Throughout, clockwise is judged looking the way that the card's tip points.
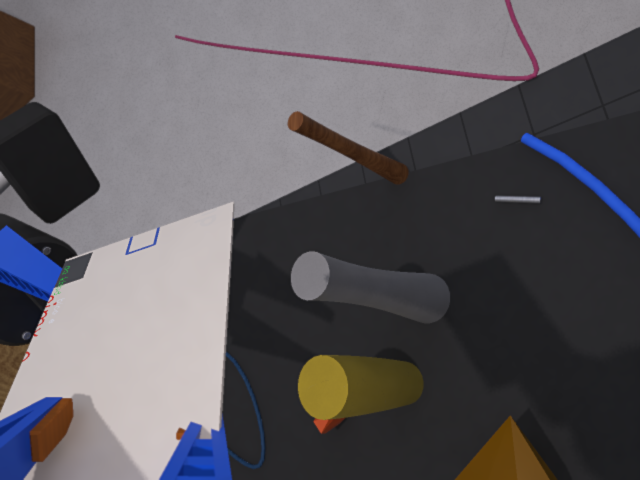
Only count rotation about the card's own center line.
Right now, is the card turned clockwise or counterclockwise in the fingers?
counterclockwise
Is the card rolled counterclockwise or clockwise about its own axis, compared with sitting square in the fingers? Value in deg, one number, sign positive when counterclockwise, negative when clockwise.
20
